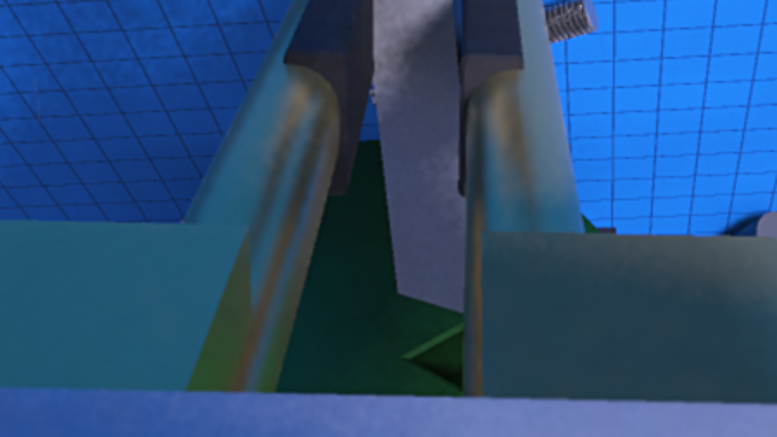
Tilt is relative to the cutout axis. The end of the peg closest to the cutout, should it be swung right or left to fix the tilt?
It should be swung left.

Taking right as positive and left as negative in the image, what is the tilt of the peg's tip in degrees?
6°

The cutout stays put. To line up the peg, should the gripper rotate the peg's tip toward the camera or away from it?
Rotate the tip 31° away from the camera.

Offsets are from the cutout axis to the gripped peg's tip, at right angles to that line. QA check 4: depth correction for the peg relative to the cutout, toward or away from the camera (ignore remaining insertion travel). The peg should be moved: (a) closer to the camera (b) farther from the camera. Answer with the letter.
a

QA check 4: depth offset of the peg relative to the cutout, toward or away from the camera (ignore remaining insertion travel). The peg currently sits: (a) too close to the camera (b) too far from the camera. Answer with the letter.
b

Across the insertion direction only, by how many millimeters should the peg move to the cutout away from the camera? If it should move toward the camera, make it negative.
-1.4 mm

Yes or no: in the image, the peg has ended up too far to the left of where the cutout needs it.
Yes

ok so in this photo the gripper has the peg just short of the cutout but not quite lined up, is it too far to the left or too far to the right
too far to the left

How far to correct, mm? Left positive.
-2.6 mm
